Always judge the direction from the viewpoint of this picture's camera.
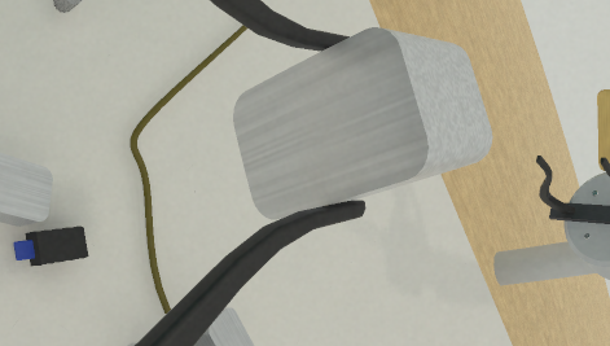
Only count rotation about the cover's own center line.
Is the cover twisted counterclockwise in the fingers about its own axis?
Yes
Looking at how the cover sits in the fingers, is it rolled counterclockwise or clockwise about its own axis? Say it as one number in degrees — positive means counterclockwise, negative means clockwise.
+16.0
